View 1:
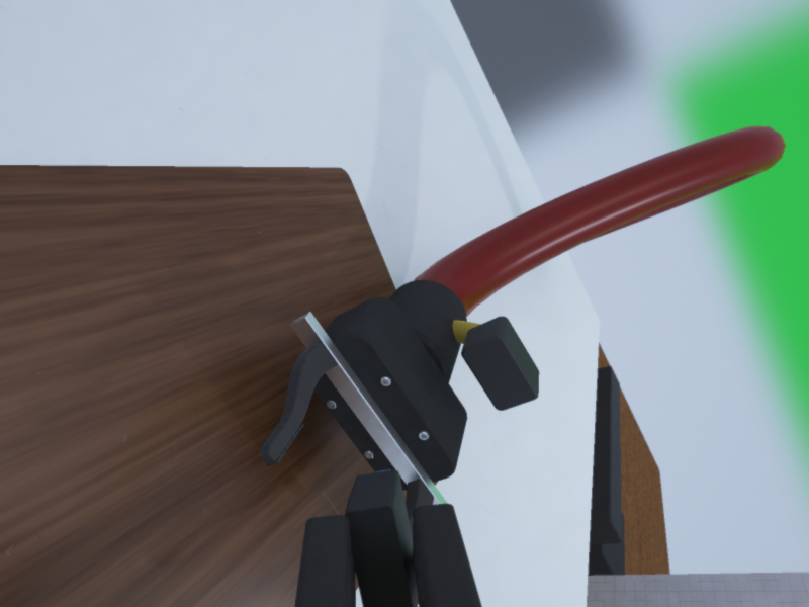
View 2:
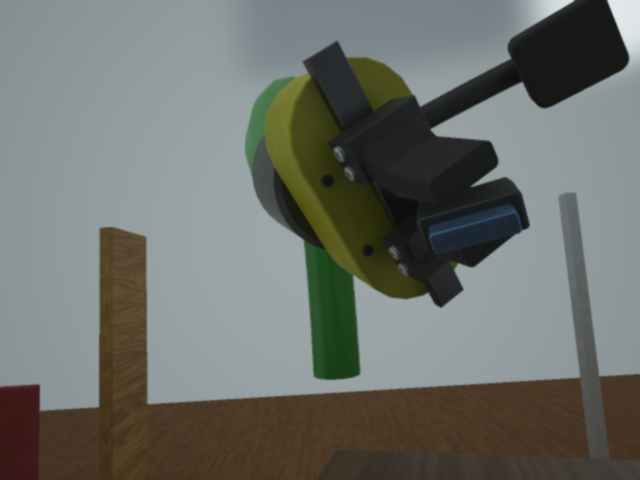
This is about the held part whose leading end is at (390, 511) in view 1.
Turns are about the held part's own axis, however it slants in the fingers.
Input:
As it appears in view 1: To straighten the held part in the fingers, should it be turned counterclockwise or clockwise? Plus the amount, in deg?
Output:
Clockwise, 7°
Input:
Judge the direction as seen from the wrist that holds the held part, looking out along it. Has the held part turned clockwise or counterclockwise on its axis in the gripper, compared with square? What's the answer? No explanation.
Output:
Counterclockwise
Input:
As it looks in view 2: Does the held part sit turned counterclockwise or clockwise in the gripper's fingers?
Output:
Clockwise
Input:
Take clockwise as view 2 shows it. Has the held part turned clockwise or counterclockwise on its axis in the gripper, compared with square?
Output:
Clockwise
